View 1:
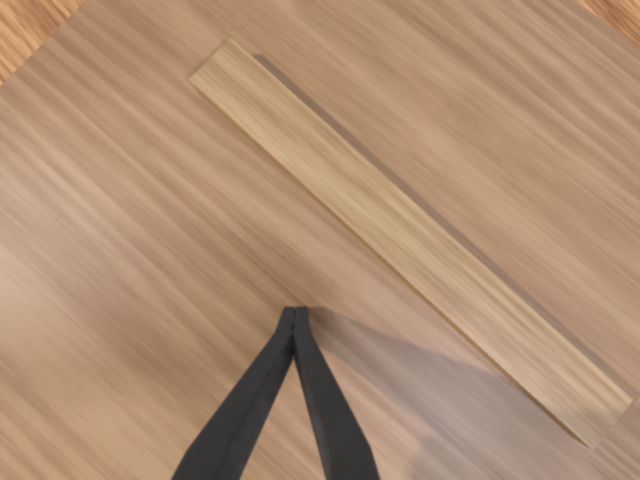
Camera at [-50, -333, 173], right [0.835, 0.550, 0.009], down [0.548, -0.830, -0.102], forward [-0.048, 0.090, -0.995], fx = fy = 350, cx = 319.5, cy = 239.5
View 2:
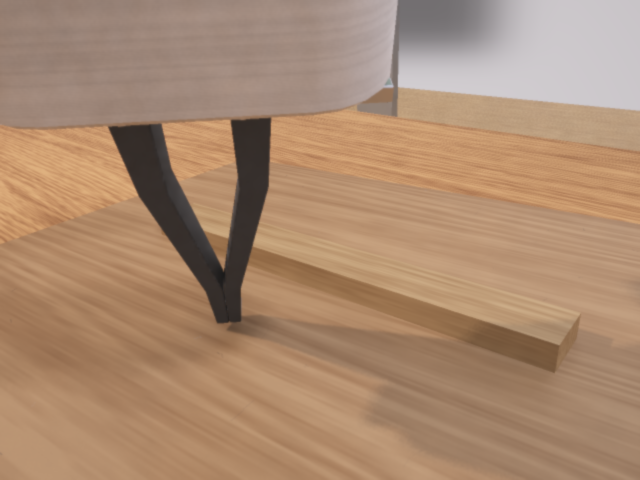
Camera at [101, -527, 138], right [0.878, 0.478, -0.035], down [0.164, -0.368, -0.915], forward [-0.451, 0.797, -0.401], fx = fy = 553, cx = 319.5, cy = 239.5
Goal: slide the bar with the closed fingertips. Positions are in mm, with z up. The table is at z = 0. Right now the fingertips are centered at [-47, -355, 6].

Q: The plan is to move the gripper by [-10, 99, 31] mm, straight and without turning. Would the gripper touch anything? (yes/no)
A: no

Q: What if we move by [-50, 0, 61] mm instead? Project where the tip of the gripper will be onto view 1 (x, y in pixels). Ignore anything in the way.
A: [146, 250]
